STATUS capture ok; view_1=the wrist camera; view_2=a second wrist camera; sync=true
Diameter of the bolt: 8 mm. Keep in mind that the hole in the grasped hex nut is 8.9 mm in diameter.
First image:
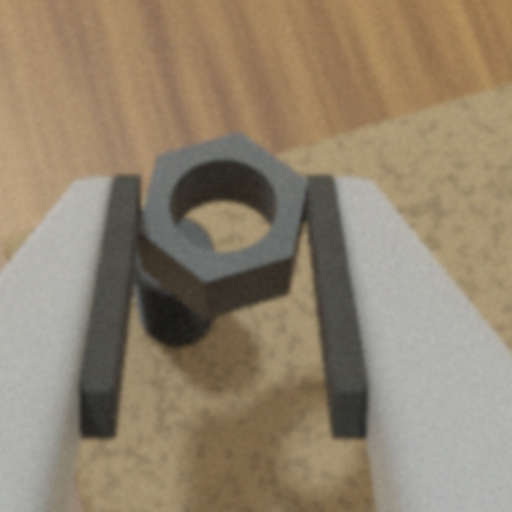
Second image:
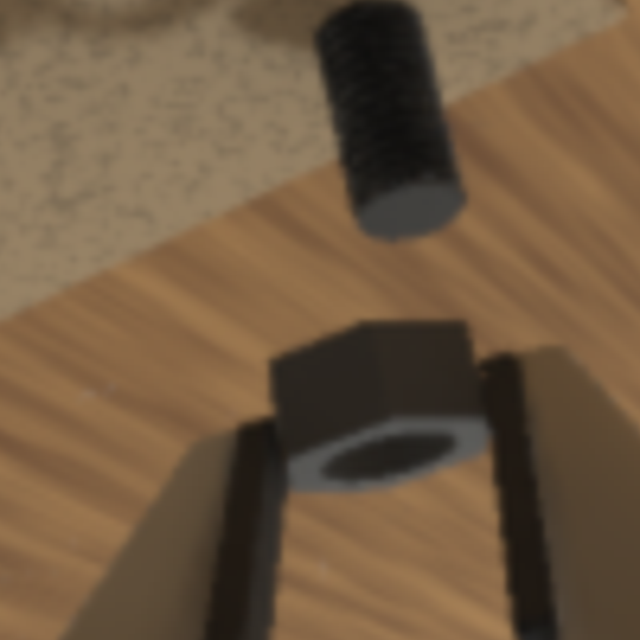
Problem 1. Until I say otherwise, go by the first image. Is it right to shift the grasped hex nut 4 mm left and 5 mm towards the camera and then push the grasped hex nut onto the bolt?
Not yet. That move goes the wrong way. Tilt the grasped hex nut's back end 6.6° towards the camera, pivoting on its leading end. Shift the grasped hex nut 4 mm left and 5 mm away from the camera. Then slide it straight on.
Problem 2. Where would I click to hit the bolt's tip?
(173, 252)
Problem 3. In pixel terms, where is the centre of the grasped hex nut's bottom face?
(223, 246)
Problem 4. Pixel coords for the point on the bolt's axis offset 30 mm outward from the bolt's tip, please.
(163, 96)
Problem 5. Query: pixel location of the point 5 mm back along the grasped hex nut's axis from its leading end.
(223, 216)
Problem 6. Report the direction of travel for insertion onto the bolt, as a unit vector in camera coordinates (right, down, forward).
[0.00, 0.42, 0.91]
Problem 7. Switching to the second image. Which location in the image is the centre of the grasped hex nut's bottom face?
(365, 357)
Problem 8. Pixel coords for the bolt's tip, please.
(411, 214)
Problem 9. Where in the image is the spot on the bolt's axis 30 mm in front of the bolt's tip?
(508, 627)
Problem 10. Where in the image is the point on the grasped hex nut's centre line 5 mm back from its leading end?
(383, 430)
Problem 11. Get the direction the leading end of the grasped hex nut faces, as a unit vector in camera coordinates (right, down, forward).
[-0.22, -0.93, 0.29]
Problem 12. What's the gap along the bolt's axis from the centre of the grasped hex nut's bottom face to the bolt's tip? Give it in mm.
12 mm
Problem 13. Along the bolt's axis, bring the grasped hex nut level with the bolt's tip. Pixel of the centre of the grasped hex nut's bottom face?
(331, 201)
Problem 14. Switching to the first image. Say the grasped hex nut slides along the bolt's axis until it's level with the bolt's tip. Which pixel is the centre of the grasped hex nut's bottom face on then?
(223, 297)
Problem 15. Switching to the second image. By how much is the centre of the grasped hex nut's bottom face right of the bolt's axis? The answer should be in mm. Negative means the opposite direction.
-5
